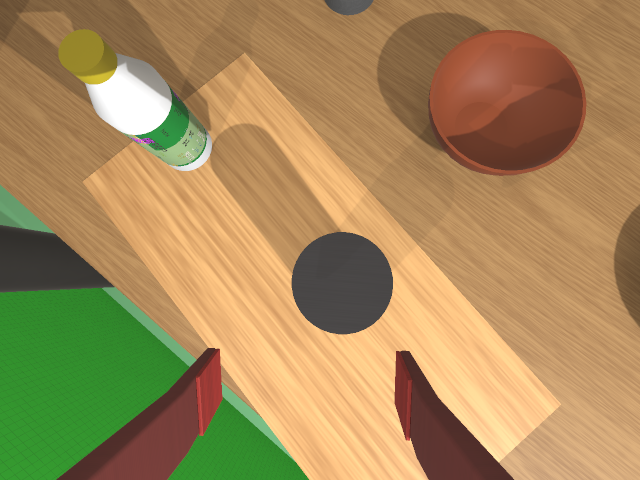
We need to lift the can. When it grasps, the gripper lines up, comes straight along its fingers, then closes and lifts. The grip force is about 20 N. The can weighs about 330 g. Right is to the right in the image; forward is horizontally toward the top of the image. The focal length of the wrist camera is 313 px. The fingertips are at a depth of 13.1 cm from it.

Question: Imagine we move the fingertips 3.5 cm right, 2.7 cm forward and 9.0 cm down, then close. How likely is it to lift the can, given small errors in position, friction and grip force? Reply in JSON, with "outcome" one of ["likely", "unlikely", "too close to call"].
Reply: {"outcome": "unlikely"}
